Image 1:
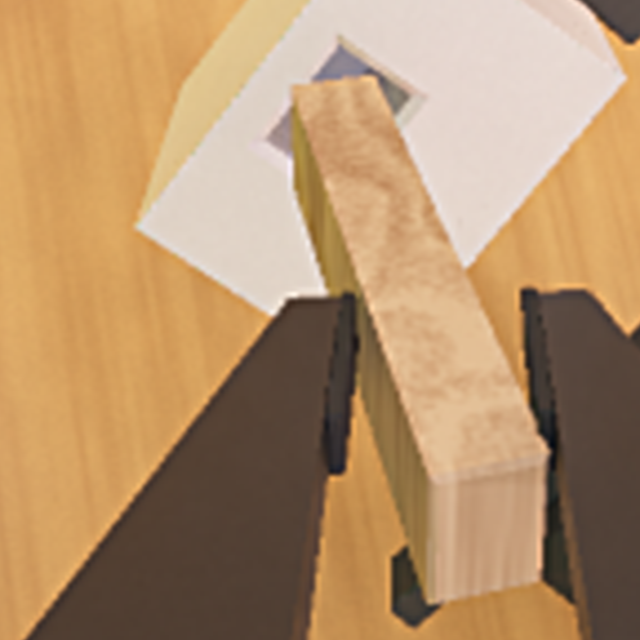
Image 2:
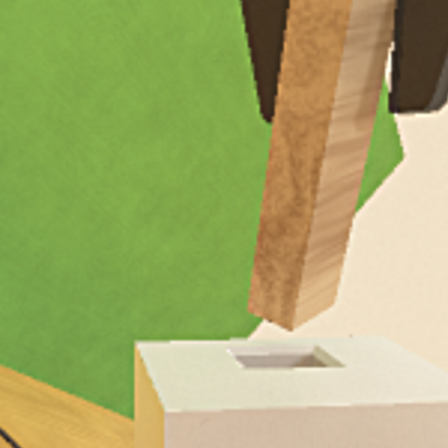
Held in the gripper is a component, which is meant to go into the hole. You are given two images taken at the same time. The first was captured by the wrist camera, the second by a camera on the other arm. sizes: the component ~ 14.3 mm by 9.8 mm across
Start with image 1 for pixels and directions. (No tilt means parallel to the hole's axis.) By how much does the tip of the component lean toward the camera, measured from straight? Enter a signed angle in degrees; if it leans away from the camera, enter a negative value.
10°

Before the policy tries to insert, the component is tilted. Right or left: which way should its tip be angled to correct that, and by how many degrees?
Right, 13 degrees

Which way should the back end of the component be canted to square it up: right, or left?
It should be canted left.

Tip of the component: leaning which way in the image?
Left

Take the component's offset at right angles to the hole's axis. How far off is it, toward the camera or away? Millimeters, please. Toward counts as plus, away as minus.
+2.5 mm

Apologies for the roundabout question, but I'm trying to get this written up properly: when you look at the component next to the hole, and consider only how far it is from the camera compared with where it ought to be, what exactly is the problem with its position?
It's too close to the camera

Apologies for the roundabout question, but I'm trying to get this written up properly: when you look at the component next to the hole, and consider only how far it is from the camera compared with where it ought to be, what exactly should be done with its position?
Move it farther from the camera

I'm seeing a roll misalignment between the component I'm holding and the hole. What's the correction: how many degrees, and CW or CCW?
38° CW

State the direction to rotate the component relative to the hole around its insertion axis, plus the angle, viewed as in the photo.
clockwise, 38°

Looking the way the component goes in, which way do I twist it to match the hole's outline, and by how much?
Clockwise, 38°
